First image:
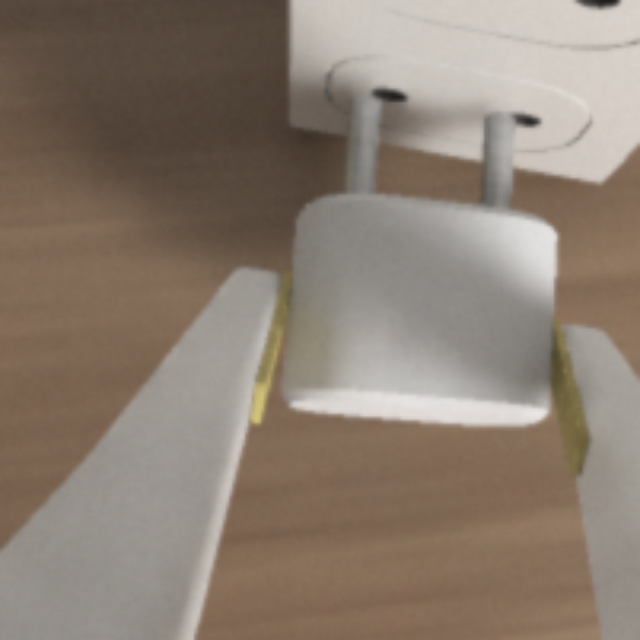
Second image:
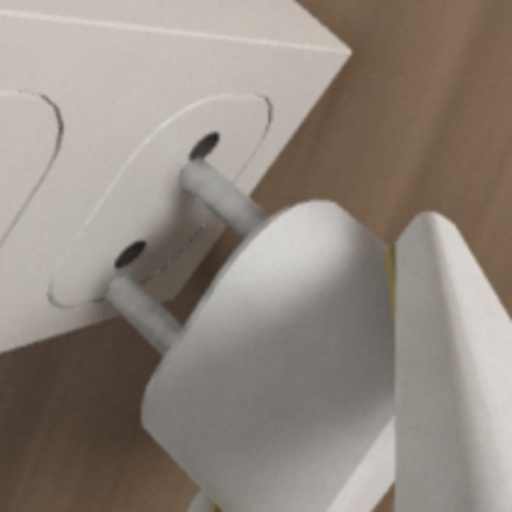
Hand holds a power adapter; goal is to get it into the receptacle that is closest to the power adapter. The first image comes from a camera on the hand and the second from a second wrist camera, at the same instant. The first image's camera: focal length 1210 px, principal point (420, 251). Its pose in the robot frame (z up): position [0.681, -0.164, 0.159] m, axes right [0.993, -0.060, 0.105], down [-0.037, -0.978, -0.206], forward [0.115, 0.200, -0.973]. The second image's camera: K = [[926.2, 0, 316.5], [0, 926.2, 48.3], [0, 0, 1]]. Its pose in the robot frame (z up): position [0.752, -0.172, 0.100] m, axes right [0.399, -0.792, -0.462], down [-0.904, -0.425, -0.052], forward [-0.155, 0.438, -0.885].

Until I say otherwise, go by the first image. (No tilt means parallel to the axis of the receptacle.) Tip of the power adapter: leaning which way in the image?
Left
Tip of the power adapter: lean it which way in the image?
Right
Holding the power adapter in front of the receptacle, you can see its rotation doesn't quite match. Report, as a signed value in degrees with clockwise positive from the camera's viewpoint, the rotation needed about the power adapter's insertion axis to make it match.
-5 degrees
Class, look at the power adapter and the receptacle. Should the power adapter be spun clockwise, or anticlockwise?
anticlockwise
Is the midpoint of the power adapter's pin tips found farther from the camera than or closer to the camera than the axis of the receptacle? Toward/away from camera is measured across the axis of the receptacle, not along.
closer
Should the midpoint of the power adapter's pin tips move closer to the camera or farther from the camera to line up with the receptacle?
farther
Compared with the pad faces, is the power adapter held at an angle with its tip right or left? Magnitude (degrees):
left, 5 deg
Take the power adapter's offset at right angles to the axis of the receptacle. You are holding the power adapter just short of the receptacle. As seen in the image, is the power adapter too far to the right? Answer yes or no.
No
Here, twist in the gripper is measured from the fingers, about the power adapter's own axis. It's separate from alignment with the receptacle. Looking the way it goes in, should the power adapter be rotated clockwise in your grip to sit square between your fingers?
No
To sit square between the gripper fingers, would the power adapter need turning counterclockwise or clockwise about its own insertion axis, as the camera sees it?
Counterclockwise
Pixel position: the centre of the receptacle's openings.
(456, 107)
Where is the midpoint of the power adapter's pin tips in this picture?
(433, 107)
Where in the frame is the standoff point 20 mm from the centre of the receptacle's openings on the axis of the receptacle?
(434, 245)
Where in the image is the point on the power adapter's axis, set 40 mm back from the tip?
(414, 397)
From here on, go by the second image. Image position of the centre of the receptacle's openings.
(166, 201)
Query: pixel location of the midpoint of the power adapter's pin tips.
(152, 227)
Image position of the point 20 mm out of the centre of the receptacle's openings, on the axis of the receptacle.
(266, 310)
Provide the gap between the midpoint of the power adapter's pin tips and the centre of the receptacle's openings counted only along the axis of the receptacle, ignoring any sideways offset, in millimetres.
1.2 mm
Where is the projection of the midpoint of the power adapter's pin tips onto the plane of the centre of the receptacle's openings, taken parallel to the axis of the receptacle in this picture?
(146, 221)
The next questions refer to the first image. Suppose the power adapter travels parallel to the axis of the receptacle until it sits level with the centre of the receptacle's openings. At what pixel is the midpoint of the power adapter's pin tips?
(434, 99)
